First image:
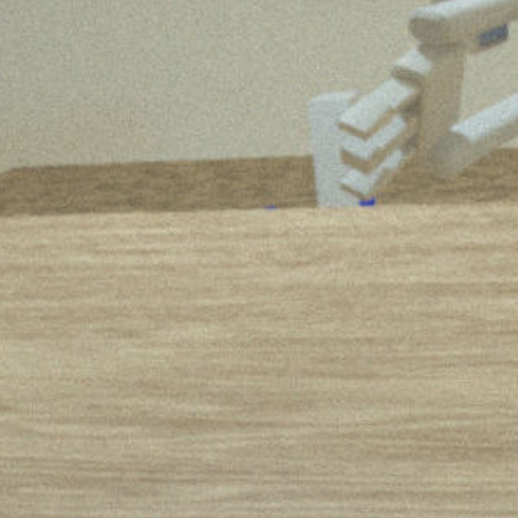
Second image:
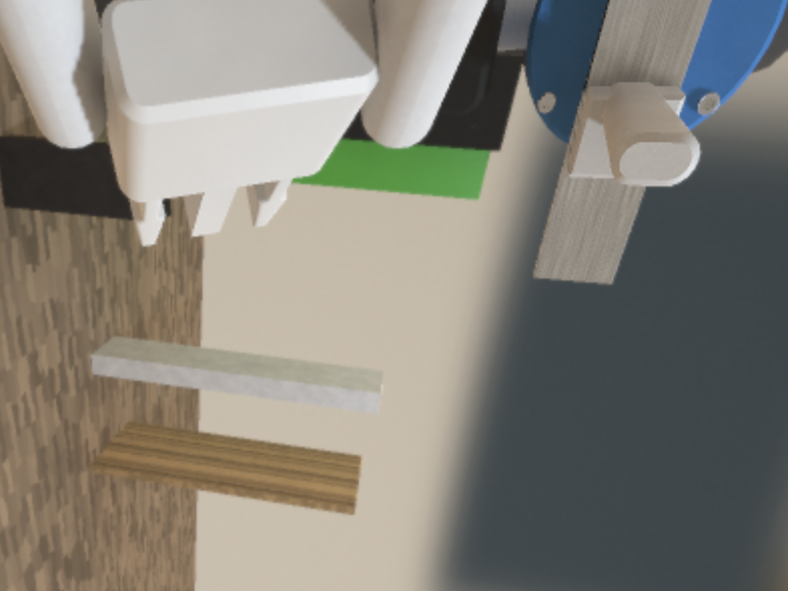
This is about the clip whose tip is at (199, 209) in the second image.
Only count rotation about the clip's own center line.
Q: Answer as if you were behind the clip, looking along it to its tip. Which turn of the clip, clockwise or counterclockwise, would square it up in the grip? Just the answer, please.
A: Clockwise
